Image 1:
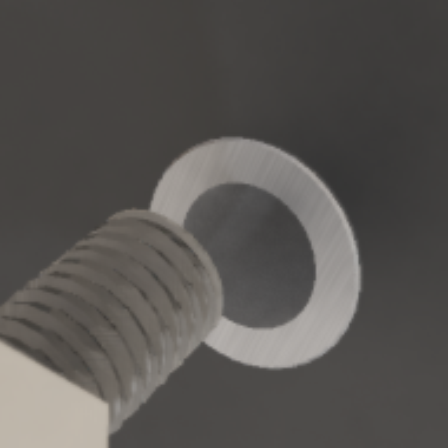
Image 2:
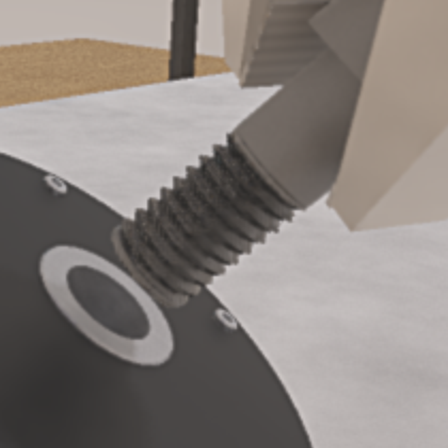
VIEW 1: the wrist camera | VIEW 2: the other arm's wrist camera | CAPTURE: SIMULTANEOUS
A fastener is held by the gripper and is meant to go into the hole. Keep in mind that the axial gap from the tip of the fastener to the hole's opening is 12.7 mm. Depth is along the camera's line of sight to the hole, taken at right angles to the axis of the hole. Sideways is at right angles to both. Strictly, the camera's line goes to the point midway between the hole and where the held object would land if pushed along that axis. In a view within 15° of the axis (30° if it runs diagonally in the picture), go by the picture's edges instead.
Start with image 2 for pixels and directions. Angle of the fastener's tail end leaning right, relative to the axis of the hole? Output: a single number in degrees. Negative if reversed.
10
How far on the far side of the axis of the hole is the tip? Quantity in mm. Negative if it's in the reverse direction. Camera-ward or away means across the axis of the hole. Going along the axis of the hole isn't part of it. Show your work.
Image 2: tip at (145, 268), hole at (108, 301)
Image 1: tip at (161, 273), hole at (246, 256)
Let g be the gap along the axis, d the offset away from image 2's camera, and s the offset to the right in image 2
s ≈ 1.4 mm
In image 2 it looks 9.3 mm out along the axis: 0.9 g + 0.44 d = 9.3
In image 1 it looks -4.0 mm across the axis (down is positive): 0.93 d + 0.37 s = -4.0
Solving: g = 12.7 mm, d = -4.9 mm
Final answer: -4.9
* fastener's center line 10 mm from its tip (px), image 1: (115, 315)
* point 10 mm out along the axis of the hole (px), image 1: (205, 282)
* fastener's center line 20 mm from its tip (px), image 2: (225, 203)
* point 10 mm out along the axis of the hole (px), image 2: (137, 266)
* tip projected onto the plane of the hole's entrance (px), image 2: (106, 314)
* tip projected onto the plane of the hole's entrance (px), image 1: (214, 241)
